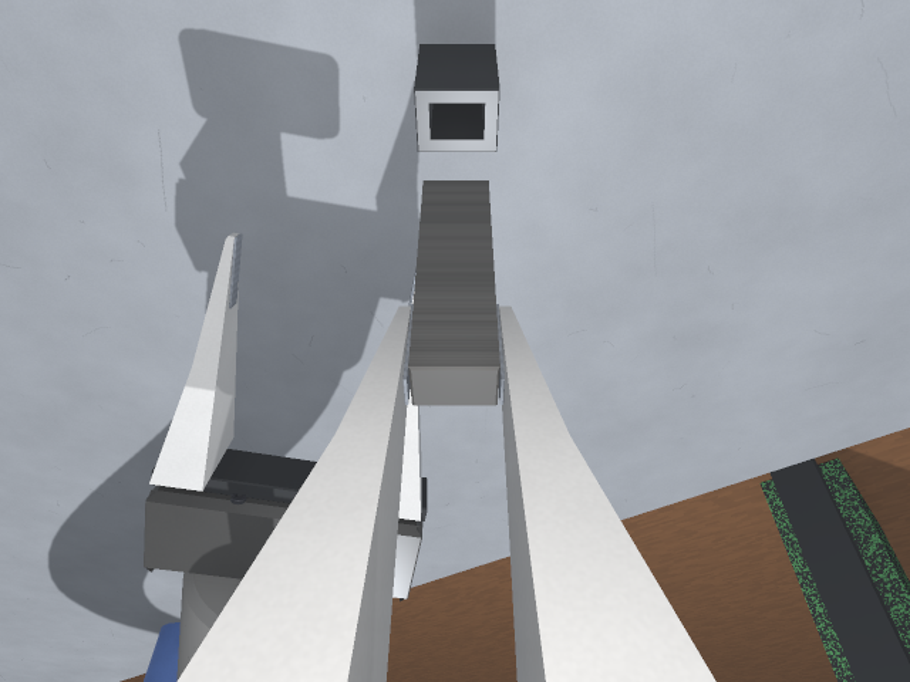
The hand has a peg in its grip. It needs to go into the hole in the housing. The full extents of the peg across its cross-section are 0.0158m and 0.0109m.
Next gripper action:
It's lined up and straight, so slide it straight in.
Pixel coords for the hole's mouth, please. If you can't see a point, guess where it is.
(457, 122)
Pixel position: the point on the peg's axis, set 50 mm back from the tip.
(454, 348)
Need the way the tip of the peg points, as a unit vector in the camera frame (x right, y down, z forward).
[0.00, -0.73, 0.69]
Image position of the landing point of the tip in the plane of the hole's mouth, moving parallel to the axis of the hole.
(457, 122)
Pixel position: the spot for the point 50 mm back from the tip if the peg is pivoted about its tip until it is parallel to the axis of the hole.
(454, 346)
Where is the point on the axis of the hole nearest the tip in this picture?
(456, 198)
